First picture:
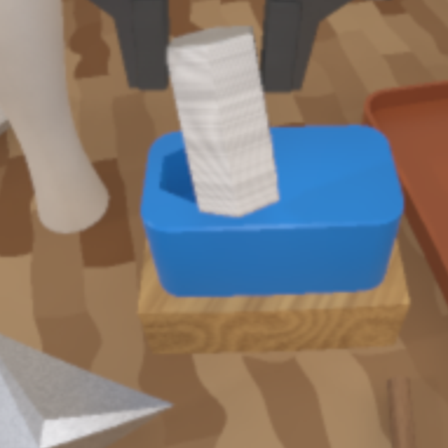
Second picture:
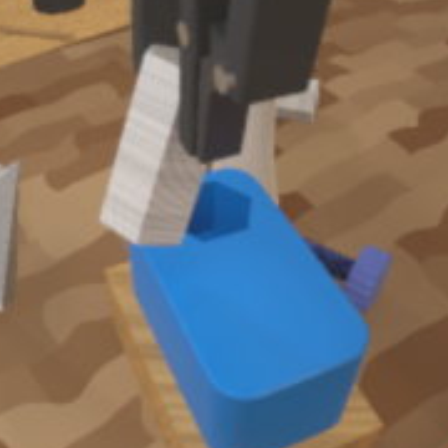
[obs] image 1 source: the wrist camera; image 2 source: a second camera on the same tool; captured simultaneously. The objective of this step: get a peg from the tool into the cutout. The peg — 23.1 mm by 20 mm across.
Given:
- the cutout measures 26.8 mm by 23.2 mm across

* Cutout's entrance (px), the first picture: (198, 170)
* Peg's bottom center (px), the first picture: (239, 197)
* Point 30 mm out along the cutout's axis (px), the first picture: (188, 92)
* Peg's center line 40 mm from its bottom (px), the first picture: (211, 44)
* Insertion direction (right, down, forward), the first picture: [0.06, 0.67, 0.74]
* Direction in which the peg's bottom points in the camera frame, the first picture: [0.17, 0.89, 0.42]
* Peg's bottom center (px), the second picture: (142, 224)
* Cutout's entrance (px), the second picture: (209, 209)
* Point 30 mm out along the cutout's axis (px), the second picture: (210, 121)
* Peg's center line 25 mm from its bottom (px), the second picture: (170, 131)
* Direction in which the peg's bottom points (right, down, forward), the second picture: [-0.29, 0.85, 0.44]
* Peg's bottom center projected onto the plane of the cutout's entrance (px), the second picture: (146, 263)
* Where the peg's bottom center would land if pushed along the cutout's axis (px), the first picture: (242, 230)
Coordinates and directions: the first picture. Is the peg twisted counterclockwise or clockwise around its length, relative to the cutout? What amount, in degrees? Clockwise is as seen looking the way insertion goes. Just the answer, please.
Counterclockwise, 1°
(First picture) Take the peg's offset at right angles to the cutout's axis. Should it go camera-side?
No.
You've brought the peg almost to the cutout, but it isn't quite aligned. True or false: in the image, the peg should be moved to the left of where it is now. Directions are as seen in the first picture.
True
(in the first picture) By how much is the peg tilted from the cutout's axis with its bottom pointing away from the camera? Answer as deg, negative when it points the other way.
-23
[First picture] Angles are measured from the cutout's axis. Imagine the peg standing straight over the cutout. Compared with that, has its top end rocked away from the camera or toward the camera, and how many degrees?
Away from the camera, 23 degrees.
